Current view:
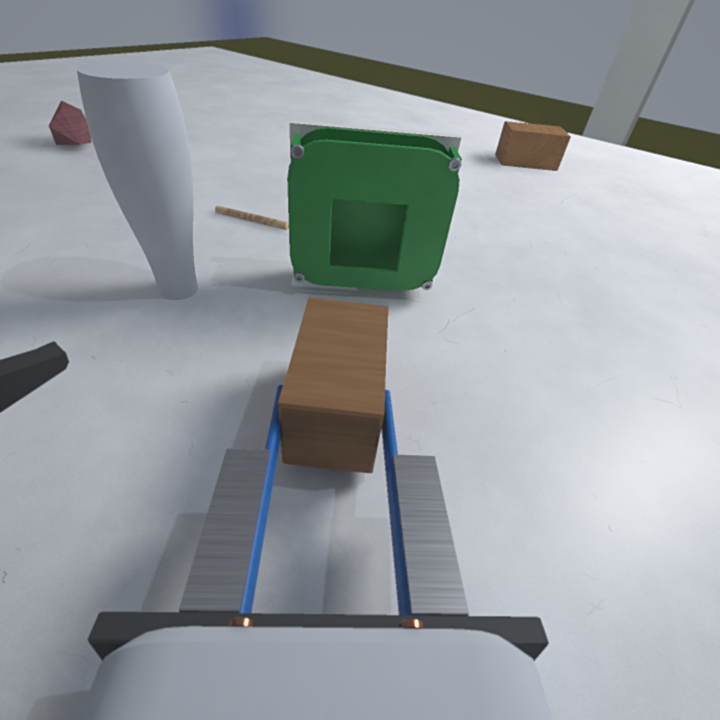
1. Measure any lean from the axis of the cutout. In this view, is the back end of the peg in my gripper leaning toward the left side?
Yes
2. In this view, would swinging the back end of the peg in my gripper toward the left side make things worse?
Yes
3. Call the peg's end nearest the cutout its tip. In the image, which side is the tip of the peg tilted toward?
Right
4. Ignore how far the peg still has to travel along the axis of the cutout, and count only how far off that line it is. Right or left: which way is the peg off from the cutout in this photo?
It's off to the left.
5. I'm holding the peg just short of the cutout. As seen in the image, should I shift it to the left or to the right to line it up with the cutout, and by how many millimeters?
To the right, 11 mm
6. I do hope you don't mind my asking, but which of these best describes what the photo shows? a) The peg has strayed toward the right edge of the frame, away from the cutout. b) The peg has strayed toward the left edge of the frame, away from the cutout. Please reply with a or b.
b
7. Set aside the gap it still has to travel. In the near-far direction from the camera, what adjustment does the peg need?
Move it nearer the camera.
